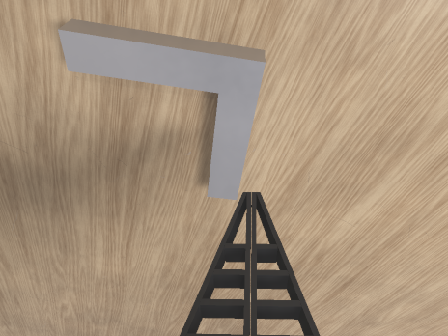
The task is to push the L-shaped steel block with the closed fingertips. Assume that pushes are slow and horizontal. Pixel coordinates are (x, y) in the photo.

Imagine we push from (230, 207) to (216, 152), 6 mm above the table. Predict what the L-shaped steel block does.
It slides along with almost no turn.

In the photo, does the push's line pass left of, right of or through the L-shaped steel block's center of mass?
Through it

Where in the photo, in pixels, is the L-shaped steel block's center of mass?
(200, 105)

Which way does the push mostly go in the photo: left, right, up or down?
up
